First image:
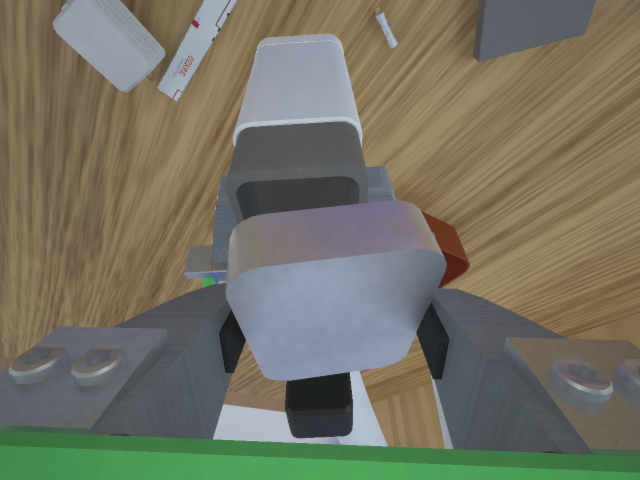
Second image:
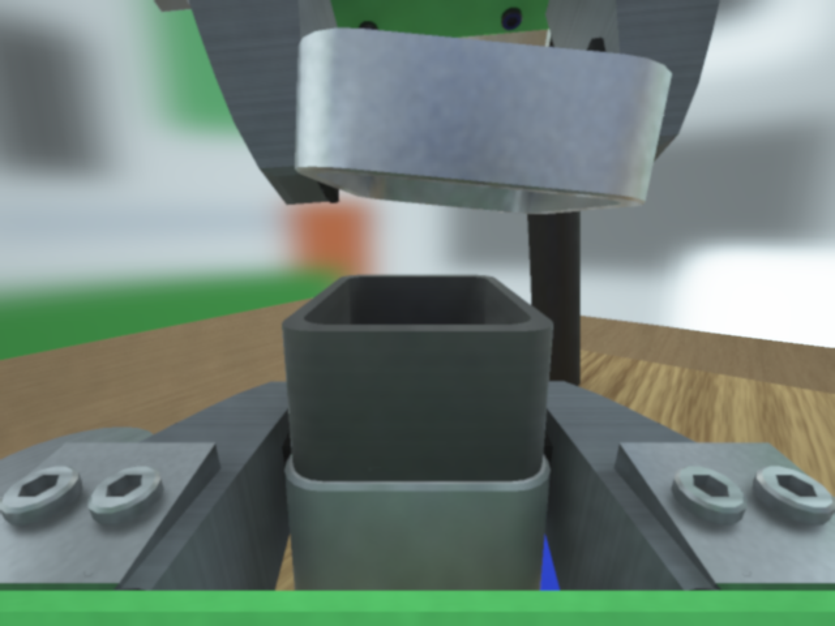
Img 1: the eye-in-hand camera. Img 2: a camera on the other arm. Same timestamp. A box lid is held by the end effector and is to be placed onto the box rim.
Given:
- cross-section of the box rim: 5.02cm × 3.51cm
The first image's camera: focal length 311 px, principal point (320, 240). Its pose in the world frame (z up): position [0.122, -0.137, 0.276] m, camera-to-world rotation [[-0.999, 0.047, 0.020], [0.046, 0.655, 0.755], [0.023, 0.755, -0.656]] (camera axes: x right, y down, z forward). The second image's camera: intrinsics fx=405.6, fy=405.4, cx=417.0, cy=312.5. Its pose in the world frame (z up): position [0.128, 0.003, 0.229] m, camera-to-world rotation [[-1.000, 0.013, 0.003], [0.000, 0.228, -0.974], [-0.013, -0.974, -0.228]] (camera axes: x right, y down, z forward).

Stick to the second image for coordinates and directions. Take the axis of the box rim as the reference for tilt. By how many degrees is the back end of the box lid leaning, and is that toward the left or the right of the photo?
5°, toward the right.
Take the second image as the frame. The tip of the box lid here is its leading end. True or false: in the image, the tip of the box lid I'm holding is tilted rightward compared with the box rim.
False
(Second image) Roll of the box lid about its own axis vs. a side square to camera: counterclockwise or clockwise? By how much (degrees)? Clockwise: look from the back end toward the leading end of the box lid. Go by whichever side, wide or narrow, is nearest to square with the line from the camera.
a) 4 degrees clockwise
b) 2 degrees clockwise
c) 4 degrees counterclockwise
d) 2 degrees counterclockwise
c
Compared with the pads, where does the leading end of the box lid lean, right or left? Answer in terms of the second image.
Left
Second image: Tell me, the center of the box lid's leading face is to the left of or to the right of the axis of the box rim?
Right
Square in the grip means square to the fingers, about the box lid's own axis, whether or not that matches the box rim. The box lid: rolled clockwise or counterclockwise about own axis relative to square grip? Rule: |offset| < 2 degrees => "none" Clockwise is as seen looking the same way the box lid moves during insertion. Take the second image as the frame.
none
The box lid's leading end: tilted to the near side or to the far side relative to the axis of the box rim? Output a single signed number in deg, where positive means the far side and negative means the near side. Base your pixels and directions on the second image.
-1
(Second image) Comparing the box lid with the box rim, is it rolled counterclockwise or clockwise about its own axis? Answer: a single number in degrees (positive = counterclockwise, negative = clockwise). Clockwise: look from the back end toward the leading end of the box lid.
-1
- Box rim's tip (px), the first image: (303, 239)
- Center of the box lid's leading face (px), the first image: (328, 286)
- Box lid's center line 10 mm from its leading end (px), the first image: (334, 321)
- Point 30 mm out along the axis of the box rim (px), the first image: (304, 338)
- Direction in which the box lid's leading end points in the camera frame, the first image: [-0.13, -0.74, 0.66]
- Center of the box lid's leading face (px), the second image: (455, 199)
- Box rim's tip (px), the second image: (417, 293)
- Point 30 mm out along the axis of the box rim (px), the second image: (417, 110)
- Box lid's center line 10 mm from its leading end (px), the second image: (462, 136)
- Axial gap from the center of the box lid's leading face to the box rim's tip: 16.1 mm
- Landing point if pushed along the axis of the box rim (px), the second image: (453, 294)
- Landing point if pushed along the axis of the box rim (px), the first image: (325, 239)
